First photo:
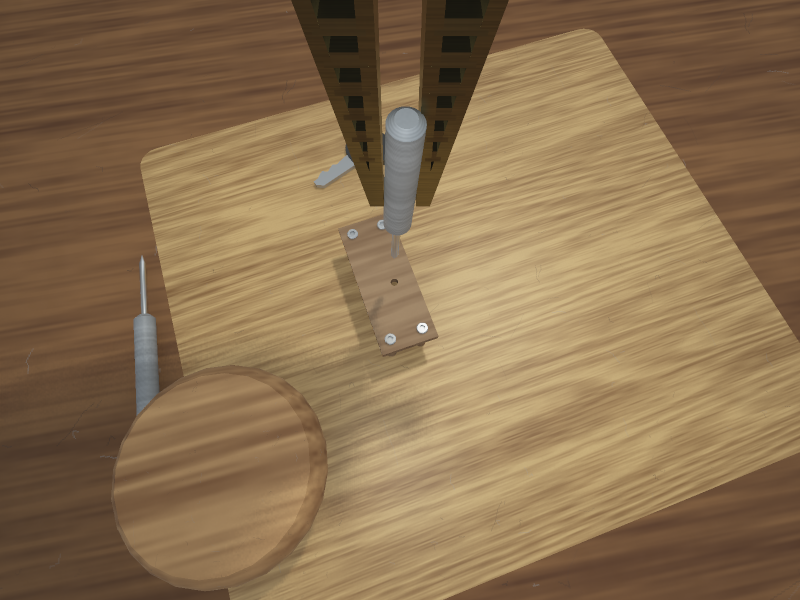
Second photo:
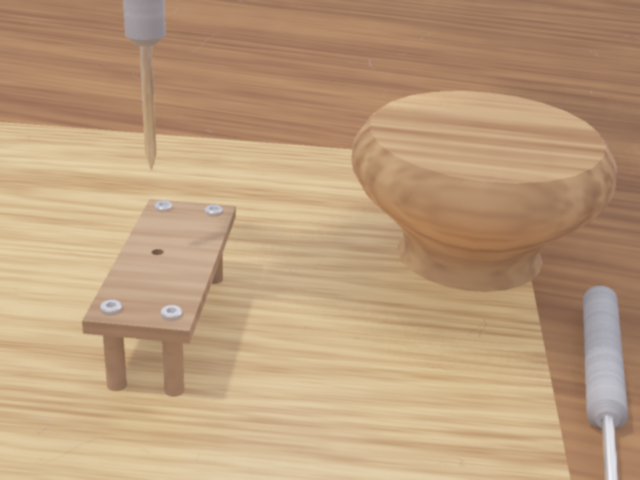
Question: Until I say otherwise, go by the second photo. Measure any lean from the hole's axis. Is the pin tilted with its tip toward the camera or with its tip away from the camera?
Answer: It's tilted 4.5° with its tip toward the camera.
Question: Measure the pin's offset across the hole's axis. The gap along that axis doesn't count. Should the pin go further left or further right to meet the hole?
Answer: right
